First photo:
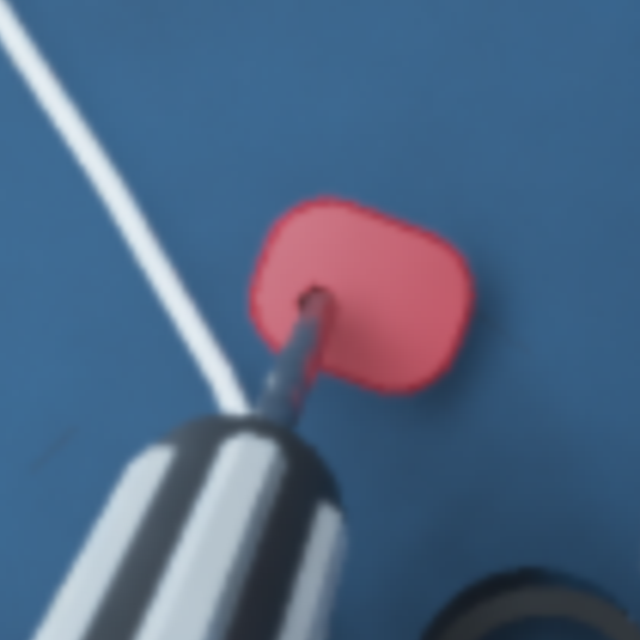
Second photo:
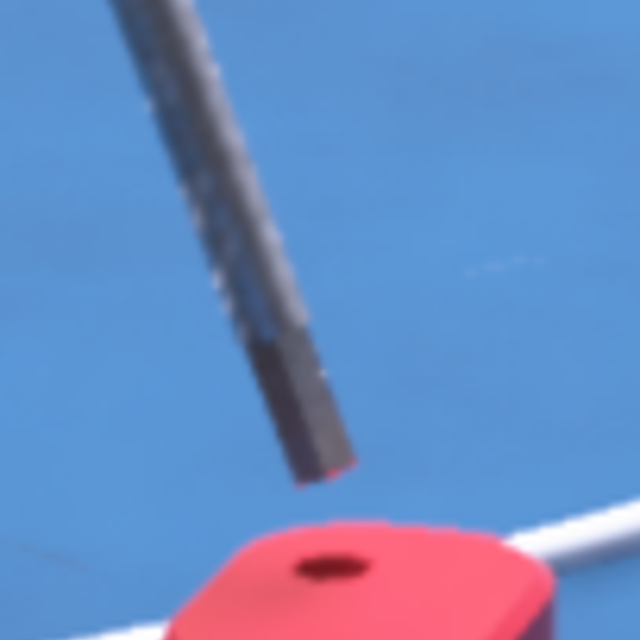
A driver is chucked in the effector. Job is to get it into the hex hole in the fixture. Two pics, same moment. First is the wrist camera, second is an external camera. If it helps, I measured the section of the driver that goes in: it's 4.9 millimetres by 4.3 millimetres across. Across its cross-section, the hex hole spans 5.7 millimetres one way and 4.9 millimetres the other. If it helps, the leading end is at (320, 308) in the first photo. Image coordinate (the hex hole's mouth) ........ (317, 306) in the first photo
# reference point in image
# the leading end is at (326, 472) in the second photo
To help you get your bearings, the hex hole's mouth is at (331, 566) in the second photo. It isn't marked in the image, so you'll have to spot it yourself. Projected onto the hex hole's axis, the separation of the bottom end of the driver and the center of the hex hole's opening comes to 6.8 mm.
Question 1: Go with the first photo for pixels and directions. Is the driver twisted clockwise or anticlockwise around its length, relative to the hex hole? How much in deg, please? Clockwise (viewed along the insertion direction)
Hard to tell from this view: probably between 10 deg anticlockwise and 48 deg anticlockwise. A closer look or another angle would help.
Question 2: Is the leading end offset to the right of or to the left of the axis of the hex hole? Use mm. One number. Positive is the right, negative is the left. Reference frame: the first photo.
+0.6
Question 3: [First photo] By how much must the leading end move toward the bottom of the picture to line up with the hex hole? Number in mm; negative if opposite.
-0.2
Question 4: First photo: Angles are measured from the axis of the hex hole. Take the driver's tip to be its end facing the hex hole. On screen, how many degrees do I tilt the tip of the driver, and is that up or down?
18°, down
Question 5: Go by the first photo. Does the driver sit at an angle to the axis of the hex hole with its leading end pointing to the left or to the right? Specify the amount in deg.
right, 6 deg
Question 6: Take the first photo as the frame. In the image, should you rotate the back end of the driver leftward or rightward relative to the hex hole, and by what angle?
Rightward, 6°
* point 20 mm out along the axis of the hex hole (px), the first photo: (312, 307)
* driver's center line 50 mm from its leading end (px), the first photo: (255, 468)
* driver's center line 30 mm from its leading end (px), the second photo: (165, 42)
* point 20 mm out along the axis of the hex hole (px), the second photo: (325, 274)
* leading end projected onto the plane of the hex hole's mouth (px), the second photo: (328, 570)
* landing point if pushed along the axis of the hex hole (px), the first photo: (322, 308)
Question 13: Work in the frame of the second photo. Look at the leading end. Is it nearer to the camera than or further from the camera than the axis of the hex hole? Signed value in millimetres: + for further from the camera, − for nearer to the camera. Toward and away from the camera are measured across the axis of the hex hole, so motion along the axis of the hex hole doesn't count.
-0.6
